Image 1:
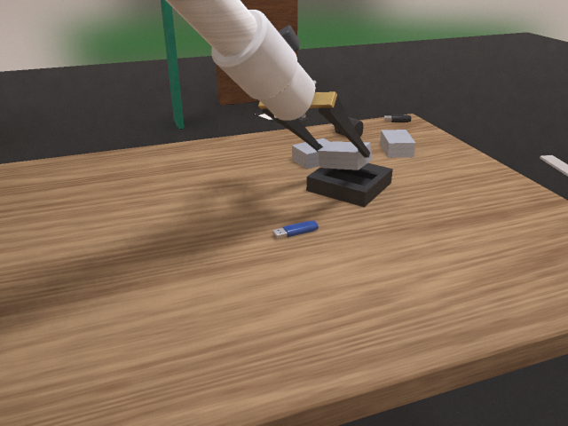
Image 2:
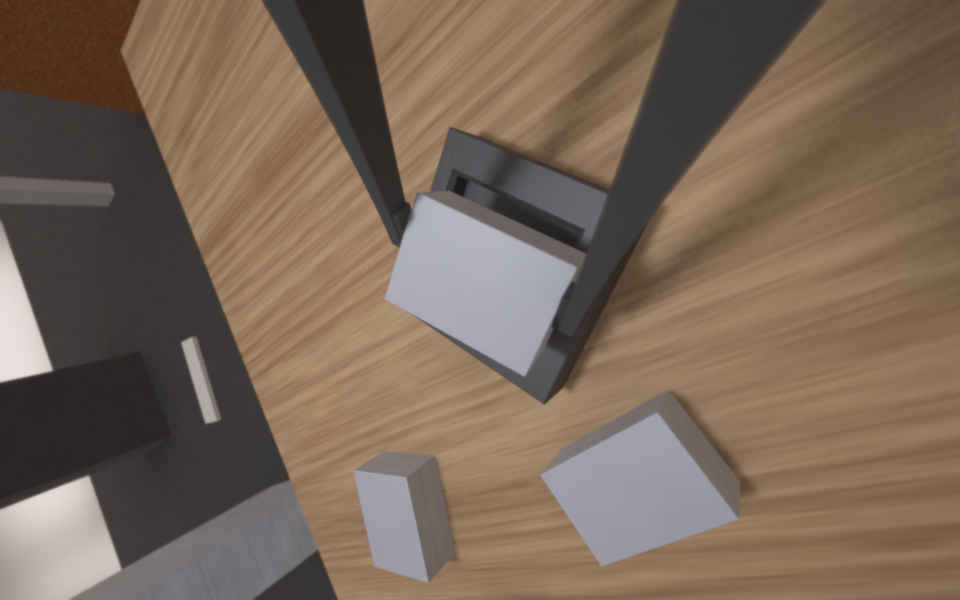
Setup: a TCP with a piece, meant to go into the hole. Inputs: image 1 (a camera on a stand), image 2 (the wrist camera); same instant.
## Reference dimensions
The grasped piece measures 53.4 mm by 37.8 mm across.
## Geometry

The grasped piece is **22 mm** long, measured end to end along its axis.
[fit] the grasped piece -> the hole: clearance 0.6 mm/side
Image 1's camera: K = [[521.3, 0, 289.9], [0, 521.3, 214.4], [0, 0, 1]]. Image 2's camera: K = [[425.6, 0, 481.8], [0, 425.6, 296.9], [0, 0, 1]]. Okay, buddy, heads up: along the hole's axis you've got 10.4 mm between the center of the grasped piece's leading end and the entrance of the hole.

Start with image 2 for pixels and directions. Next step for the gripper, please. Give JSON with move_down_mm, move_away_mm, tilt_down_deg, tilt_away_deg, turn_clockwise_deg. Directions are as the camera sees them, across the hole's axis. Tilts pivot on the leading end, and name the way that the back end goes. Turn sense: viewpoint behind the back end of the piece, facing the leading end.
{"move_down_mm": -7.6, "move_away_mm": 5.9, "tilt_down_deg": -6, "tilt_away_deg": 9, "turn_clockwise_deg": -1}
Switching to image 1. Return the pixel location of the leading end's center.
(346, 163)
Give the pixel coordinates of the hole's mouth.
(350, 174)
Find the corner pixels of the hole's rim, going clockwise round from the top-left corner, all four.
(323, 174), (338, 163), (377, 173), (364, 185)
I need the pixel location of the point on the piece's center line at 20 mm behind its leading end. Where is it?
(344, 148)
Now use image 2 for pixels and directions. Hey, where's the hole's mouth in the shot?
(493, 250)
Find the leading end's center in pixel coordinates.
(496, 271)
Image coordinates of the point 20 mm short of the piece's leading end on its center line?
(474, 283)
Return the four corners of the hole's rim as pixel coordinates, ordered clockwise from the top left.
(454, 174), (577, 232), (533, 330), (425, 265)
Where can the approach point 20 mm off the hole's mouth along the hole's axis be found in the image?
(463, 254)
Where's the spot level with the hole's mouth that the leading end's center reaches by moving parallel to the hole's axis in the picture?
(509, 268)
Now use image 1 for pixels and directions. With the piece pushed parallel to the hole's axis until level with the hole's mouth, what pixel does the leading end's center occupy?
(345, 171)
